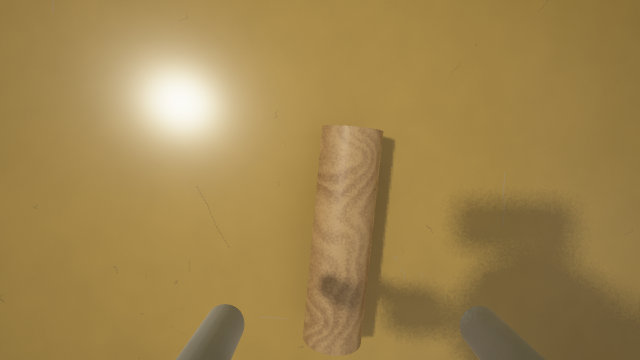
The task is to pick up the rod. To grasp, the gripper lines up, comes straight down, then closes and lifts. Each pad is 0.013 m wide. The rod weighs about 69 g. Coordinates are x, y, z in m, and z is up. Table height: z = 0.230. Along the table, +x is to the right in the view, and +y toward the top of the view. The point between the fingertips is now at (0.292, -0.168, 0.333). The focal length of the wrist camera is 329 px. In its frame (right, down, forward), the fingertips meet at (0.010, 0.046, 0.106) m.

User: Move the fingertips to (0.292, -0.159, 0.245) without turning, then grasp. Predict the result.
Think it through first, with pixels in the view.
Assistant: Open fingertips: (279, 233) and (397, 234)
Their height above the table: 0.015 m
Way in: clear.
The fingers overlap it by 0.020 m from their tips.
Width at the pads: 0.034 m
Once gripped, the pads press on it about 5° from head-on.
Weight: about 69 g
Center of mass: (341, 236), 0.001 m horizontally from the middle of where it's gripped
The pads can hold that.
Answer: It's held firmly, and lifts cleanly.

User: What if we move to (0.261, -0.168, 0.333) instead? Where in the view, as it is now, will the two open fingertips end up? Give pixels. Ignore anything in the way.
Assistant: (150, 322) and (363, 323)

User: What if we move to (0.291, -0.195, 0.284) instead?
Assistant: (268, 325) and (413, 326)

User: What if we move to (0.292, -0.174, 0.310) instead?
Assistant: (259, 308) and (433, 310)
